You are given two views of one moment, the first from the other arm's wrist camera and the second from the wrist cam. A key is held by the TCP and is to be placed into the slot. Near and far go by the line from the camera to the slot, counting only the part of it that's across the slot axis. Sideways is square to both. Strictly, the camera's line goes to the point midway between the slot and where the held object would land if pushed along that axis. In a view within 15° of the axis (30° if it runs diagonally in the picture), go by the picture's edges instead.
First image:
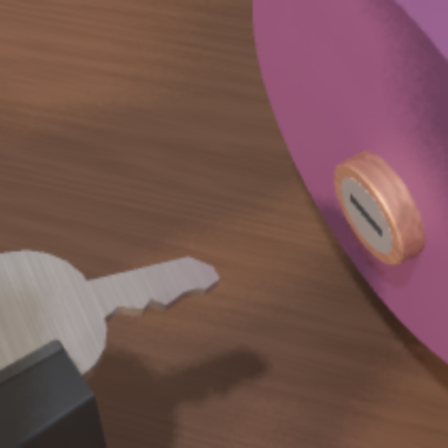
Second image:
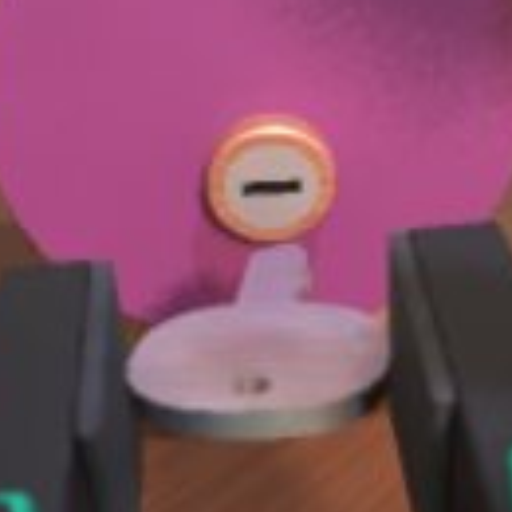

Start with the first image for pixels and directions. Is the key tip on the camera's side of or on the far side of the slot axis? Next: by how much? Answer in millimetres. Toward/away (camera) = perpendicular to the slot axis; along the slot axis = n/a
Camera's side, 7 mm
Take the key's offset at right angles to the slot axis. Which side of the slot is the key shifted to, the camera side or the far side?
The camera side, 7 mm.
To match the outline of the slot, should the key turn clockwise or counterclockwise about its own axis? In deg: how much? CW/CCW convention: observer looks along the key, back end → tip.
Clockwise, 3°
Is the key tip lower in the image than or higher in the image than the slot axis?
Higher
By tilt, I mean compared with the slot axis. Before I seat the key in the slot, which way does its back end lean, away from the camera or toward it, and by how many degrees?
Toward the camera, by 8 degrees.
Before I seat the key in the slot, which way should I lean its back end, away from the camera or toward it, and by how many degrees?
Away from the camera, by 8 degrees.
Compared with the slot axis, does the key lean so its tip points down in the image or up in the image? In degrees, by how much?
Down, 14°
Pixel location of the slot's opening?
[366, 215]
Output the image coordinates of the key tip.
[215, 276]
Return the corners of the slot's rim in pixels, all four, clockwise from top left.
[350, 193], [382, 230], [381, 238], [350, 200]
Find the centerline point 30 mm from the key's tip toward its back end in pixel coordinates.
[41, 319]
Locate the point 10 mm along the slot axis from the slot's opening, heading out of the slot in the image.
[318, 242]
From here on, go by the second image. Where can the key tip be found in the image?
[288, 252]
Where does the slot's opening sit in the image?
[271, 187]
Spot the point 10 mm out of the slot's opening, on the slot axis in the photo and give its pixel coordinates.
[276, 222]
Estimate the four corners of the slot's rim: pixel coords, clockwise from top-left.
[241, 182], [301, 179], [301, 193], [242, 196]
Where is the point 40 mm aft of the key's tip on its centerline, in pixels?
[254, 390]
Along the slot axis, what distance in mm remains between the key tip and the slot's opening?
31 mm
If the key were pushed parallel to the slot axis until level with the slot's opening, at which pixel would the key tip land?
[272, 139]
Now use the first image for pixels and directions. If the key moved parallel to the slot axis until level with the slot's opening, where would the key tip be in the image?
[369, 189]
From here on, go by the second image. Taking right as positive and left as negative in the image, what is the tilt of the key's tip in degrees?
8°
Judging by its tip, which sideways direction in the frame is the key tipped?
Right
